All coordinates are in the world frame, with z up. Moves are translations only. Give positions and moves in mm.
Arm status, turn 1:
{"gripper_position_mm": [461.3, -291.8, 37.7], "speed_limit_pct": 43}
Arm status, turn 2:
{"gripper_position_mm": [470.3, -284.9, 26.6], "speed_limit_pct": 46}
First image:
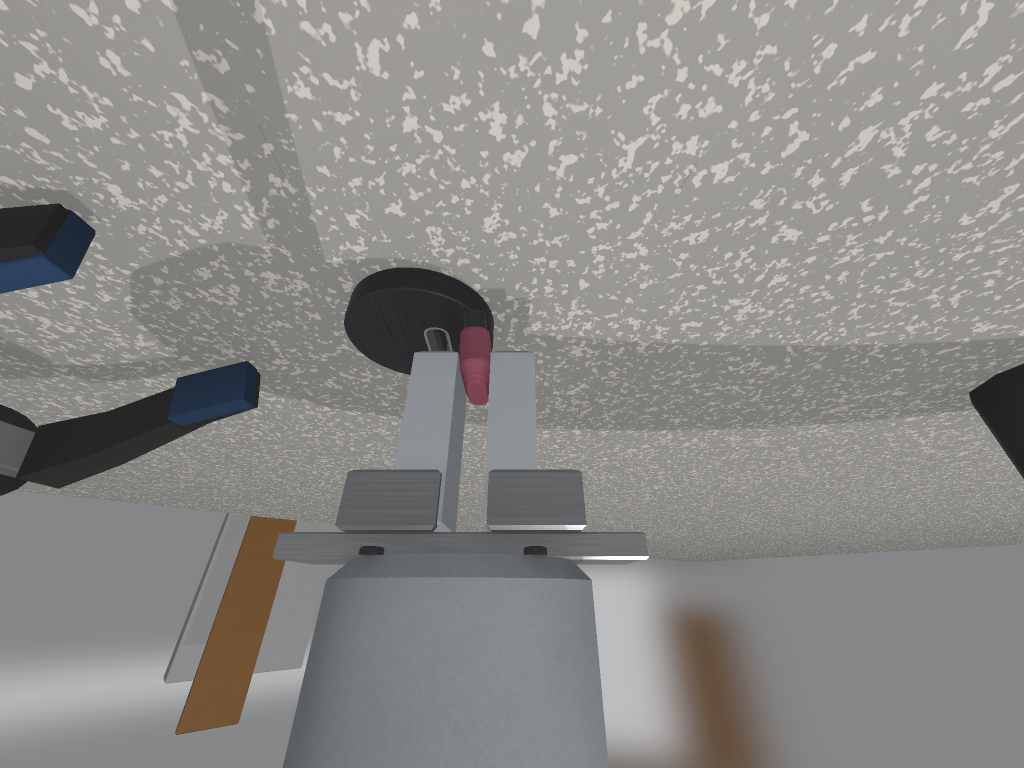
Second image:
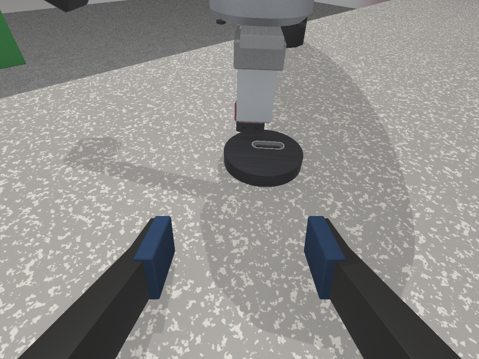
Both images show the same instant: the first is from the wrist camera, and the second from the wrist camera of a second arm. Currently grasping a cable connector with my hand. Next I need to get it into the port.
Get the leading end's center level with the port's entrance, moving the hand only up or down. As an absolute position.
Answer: [470.3, -284.9, 25.1]
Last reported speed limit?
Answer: 46%
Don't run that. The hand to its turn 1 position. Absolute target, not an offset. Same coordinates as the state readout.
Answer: [461.3, -291.8, 37.7]
